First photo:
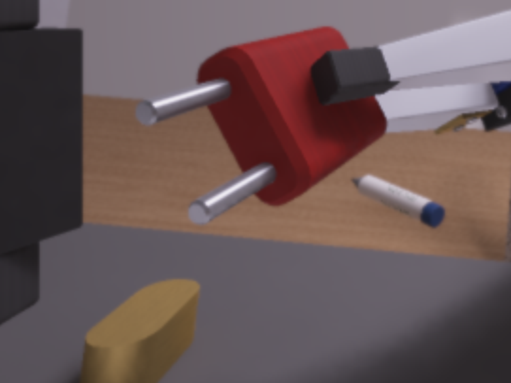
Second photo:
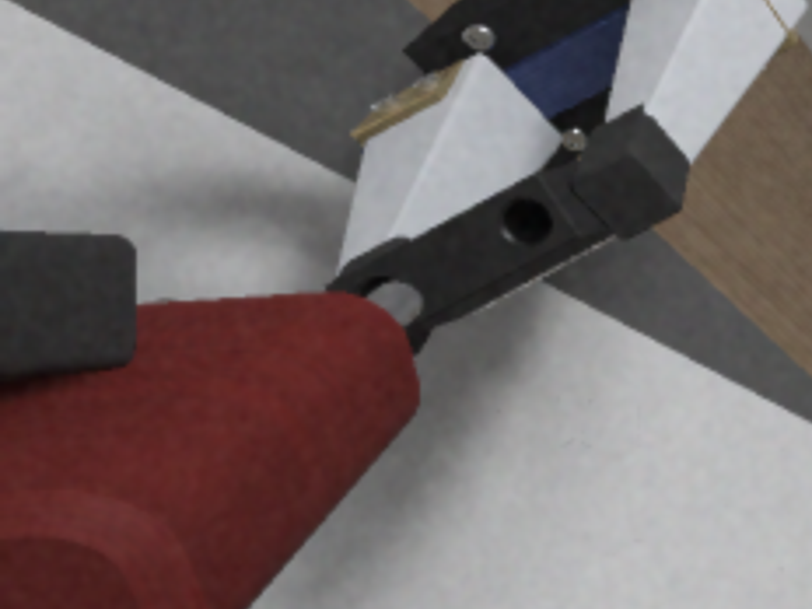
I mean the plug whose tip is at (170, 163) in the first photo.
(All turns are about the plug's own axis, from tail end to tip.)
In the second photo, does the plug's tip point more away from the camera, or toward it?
Away

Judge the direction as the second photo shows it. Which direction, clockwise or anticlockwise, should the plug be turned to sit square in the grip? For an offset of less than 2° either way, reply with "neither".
Clockwise

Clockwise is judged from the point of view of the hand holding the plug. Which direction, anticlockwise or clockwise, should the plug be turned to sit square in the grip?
Clockwise
